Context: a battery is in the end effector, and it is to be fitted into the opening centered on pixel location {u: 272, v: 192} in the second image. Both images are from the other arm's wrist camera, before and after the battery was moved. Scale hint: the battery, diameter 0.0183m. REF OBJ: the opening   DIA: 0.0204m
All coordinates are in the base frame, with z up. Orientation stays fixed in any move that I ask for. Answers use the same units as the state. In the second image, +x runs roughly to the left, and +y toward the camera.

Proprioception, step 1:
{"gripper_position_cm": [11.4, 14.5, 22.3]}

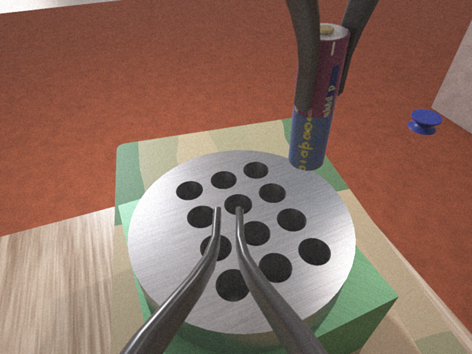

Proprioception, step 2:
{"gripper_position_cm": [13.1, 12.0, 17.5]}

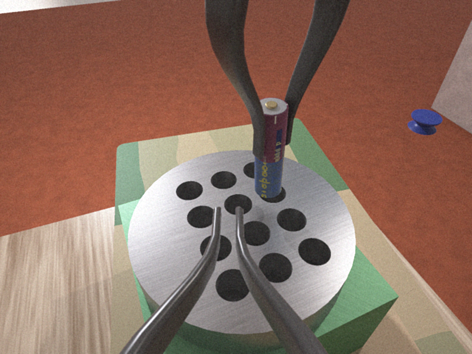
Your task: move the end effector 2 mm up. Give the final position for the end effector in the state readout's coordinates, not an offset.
[13.1, 12.0, 17.7]
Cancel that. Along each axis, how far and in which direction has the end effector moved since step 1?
[1.7, -2.5, -4.8]
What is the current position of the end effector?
[13.1, 12.0, 17.5]
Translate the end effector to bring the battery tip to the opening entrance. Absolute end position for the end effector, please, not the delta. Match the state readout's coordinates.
[12.7, 10.8, 15.8]
